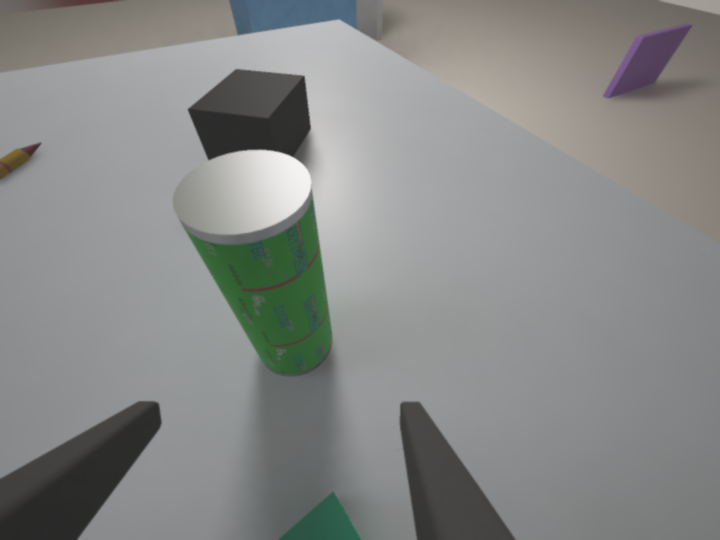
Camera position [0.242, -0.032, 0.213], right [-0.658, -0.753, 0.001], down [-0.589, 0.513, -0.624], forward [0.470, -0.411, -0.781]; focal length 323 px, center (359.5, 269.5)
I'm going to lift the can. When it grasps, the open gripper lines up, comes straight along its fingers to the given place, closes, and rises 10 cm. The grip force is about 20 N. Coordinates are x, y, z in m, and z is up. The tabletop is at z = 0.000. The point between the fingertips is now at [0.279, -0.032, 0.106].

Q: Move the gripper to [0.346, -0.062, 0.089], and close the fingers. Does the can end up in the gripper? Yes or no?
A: Yes

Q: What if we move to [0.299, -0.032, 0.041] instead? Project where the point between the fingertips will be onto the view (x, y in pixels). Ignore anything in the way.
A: [283, 417]

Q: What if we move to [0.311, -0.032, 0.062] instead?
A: [260, 384]
